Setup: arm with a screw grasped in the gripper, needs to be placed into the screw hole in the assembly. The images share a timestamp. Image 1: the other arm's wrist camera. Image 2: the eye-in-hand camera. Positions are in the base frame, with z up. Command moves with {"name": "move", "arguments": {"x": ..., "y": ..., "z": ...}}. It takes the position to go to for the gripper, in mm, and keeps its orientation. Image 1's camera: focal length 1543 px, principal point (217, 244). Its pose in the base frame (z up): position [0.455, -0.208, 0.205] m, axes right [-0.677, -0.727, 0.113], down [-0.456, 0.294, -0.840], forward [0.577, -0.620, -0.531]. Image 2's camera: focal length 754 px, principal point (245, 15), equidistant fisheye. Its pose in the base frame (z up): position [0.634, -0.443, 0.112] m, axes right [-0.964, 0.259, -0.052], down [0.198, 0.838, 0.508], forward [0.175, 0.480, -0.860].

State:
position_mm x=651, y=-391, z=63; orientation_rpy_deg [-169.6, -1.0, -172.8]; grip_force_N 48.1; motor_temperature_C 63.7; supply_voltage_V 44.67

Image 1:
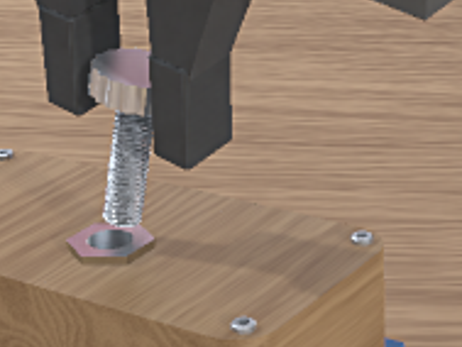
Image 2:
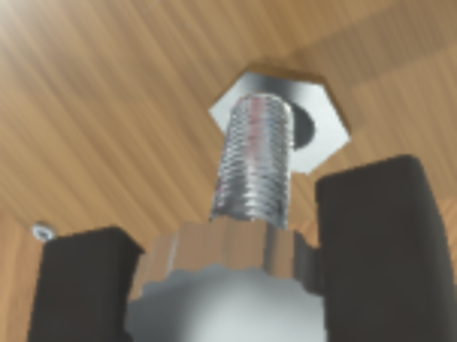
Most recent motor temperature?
63.7 C
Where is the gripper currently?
x=651, y=-391, z=63
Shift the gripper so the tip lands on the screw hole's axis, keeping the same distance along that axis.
{"name": "move", "arguments": {"x": 650, "y": -387, "z": 63}}
